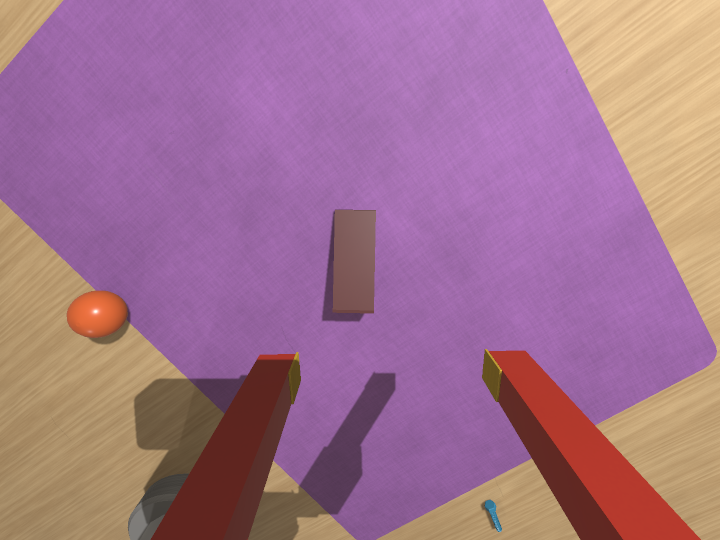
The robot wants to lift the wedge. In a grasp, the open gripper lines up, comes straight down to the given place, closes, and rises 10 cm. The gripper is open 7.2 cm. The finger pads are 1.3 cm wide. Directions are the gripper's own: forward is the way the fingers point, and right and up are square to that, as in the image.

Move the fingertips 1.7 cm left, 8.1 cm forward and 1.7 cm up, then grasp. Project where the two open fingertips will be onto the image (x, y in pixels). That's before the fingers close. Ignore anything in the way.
(296, 268) and (411, 265)

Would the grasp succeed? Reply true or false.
true
